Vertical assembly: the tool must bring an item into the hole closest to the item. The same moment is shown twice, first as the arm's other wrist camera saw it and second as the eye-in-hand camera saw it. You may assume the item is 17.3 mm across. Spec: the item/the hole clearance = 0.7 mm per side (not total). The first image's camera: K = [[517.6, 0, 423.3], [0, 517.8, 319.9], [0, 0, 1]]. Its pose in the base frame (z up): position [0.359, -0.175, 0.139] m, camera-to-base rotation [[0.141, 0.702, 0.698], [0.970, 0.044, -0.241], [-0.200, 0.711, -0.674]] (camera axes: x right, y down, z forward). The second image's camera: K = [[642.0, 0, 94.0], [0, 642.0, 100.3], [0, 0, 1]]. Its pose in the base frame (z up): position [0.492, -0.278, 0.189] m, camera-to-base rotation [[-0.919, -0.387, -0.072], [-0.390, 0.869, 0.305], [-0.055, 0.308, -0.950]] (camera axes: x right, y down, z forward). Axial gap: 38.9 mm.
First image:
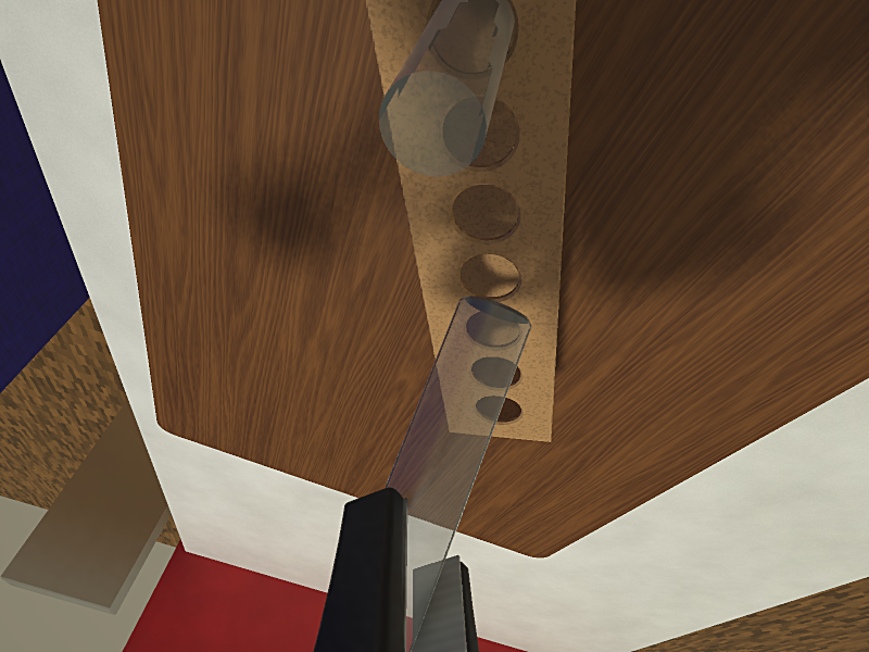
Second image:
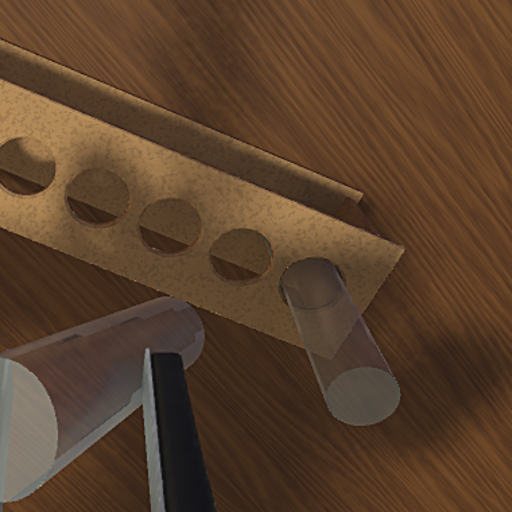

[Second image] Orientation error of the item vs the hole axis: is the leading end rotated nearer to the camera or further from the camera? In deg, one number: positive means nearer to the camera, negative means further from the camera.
-30
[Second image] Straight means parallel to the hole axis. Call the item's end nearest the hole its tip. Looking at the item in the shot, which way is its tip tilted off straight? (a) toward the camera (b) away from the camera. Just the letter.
b
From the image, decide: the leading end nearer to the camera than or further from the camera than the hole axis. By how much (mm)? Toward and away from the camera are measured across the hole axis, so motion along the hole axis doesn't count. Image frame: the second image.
7 mm further
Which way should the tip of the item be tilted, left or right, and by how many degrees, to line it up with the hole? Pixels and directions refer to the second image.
Left, 16 degrees
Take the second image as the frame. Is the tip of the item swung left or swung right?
It's swung right.
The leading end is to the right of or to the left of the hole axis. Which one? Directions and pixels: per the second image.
left
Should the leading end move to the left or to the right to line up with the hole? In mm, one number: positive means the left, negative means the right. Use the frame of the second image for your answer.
-3
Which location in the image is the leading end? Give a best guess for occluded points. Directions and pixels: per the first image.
(496, 310)
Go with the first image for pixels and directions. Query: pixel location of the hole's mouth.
(484, 215)
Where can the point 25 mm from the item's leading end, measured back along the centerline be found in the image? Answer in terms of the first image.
(456, 414)
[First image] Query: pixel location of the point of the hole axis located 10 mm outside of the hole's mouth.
(479, 236)
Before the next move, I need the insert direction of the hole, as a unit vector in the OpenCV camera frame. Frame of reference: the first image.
[0.20, -0.71, 0.67]
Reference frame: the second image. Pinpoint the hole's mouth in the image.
(170, 227)
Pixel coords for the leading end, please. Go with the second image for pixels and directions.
(170, 332)
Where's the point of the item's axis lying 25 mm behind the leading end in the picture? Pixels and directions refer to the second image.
(138, 350)
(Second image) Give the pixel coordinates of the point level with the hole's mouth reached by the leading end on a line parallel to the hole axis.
(163, 249)
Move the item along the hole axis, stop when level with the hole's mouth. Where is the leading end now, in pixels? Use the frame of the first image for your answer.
(511, 212)
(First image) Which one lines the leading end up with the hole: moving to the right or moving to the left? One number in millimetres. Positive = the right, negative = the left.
-7
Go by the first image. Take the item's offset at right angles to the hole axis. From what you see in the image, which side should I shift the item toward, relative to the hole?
The left
